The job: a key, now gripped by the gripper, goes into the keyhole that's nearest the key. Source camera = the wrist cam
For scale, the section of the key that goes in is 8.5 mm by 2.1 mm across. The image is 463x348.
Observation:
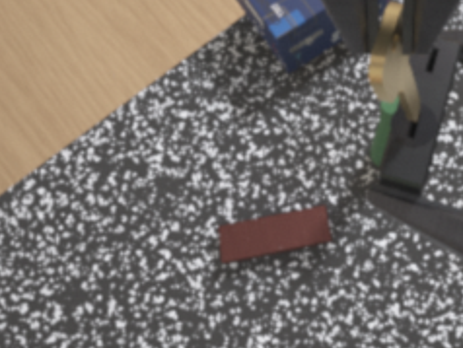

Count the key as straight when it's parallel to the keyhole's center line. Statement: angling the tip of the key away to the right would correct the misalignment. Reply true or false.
false

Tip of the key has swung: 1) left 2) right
2

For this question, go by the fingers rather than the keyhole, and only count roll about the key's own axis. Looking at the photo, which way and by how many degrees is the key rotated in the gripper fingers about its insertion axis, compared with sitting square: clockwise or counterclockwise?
clockwise, 15°
